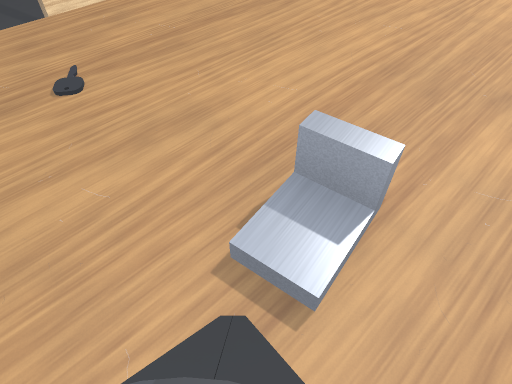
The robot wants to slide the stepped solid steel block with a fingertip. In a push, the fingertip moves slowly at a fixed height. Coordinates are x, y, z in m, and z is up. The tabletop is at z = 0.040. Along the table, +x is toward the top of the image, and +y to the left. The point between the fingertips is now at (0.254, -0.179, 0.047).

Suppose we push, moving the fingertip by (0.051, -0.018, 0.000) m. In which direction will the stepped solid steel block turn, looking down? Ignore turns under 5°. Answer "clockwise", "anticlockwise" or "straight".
clockwise
